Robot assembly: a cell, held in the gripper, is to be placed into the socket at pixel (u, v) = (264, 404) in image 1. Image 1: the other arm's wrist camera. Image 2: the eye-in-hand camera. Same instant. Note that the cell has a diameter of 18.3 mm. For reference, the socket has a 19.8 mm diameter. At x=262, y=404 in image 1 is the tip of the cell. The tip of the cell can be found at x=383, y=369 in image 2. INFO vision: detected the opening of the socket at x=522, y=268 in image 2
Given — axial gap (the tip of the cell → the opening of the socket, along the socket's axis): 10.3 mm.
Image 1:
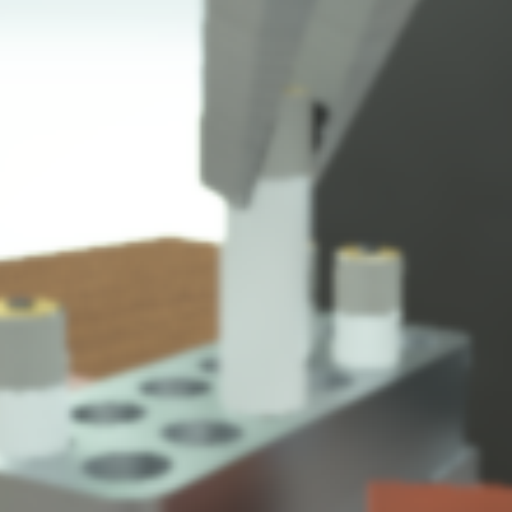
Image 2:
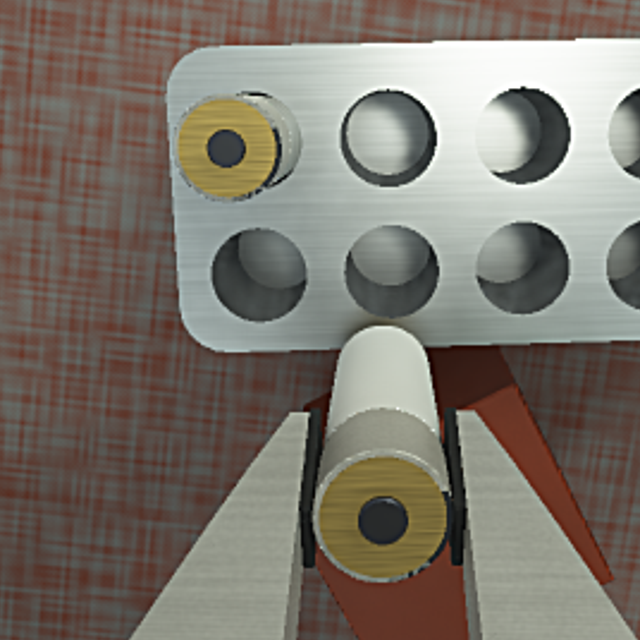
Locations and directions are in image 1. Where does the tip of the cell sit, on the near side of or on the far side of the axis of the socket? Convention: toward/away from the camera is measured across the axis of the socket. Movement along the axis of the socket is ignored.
near side
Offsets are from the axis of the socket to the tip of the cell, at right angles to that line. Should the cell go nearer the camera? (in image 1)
No
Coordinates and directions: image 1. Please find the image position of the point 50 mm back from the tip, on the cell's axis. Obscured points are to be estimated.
x=266, y=168
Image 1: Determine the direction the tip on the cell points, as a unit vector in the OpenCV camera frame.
[-0.02, 0.94, 0.35]
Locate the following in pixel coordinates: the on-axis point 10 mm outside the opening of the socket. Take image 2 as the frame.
x=530, y=277
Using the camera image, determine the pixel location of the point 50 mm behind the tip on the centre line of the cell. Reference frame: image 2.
x=383, y=470
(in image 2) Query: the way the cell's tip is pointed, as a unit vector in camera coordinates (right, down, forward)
[-0.04, -0.16, 0.99]
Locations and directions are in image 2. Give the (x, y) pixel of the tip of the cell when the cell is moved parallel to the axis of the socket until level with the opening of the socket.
x=383, y=355
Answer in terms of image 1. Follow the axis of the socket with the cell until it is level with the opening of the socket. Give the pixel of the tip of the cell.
x=262, y=449
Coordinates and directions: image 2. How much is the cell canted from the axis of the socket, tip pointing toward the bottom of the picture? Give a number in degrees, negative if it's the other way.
-0.1
